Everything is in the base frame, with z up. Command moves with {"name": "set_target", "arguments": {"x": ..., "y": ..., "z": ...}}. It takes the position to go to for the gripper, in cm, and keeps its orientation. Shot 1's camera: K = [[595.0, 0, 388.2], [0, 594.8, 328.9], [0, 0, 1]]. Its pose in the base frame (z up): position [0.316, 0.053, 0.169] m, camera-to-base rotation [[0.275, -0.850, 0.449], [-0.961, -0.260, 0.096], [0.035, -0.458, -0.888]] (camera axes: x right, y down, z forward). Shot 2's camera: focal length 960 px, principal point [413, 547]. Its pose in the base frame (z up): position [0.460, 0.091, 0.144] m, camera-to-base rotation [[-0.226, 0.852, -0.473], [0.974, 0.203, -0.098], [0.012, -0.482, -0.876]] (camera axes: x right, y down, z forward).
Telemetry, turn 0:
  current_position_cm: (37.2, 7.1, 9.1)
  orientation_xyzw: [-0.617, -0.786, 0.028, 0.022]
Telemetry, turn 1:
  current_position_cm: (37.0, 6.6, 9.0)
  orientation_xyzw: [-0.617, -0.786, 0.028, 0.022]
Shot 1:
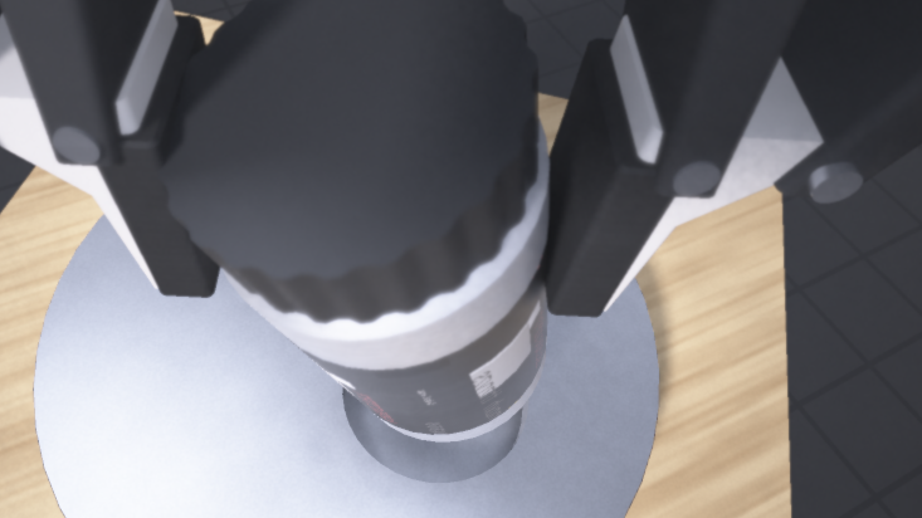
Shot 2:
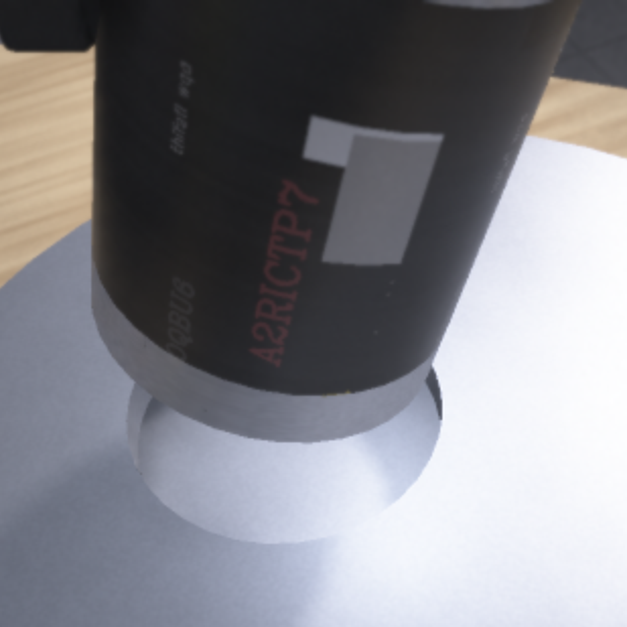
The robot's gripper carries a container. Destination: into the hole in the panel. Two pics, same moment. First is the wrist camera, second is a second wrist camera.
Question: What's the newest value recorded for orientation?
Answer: [-0.617, -0.786, 0.028, 0.022]
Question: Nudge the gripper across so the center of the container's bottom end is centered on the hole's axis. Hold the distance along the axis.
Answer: {"name": "set_target", "arguments": {"x": 36.8, "y": 6.6, "z": 9.0}}
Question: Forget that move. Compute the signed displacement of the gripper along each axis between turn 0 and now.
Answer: (-0.2, -0.5, -0.1)
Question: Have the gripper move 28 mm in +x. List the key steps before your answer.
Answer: Now at (37.0, 6.6, 9.0)
Move by (2.8, 0.0, 0.0)
x: 37.0 + 2.8 = 39.8
y: 6.6 + 0.0 = 6.6
z: 9.0 + 0.0 = 9.0
Final answer: {"name": "set_target", "arguments": {"x": 39.8, "y": 6.6, "z": 9.0}}
